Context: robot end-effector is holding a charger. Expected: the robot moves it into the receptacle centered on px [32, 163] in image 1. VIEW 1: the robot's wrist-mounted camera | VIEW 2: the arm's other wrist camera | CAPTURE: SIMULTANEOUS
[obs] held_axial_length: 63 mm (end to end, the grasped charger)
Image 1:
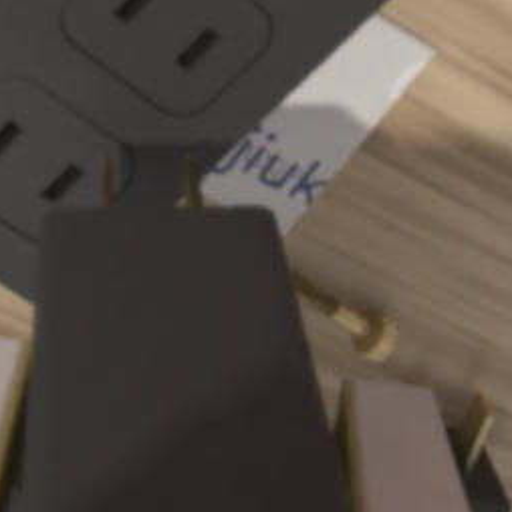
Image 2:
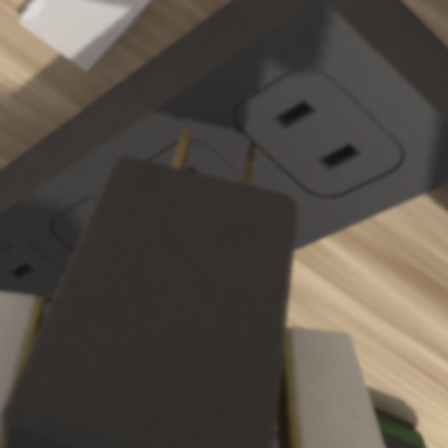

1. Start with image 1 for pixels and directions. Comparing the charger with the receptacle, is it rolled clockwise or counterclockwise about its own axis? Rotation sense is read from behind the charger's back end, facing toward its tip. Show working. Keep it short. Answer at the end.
Across its tip, its midline runs from (101, 170) to (194, 169)
Matched to the receptacle, that would run from (113, 146) to (181, 192)
So it's rolled about 40° counterclockwise
Answer: counterclockwise

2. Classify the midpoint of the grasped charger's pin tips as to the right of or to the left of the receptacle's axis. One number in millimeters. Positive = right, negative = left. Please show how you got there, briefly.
Tip at (148, 169), receptacle at (32, 163)
Gap along the axis ≈ 5.9 mm
Pushed straight in, it lands at (145, 146)
Its miss has a component of 113.2 px right
Scale that way ≈ 6.33 px/mm
Offset = 113.2 / 6.33 = 17.9 mm
Answer: +17.9

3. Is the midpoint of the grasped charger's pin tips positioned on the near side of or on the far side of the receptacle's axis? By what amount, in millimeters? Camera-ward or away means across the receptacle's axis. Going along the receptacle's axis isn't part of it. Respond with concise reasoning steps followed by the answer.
Image 1: tip at (148, 169), receptacle at (32, 163)
Image 2: tip at (219, 147), receptacle at (316, 136)
Let g be the gap along the axis, d the offset away from image 1's camera, and s the offset to the right in image 1
s ≈ 17.9 mm
In image 1 it looks 0.3 mm out along the axis: 0.59 g + 0.81 d - 0.08 s = 0.3
In image 2 it looks 5.2 mm out along the axis: 0.69 g - 0.73 d - 0.03 s = 5.2
Solving: g = 6.0 mm, d = -2.2 mm
Answer: near side, 2.2 mm
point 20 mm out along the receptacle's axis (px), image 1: (25, 251)
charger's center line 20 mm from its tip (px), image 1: (157, 272)
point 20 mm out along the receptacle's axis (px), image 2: (307, 219)
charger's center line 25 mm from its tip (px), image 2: (191, 248)
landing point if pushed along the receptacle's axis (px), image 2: (224, 126)
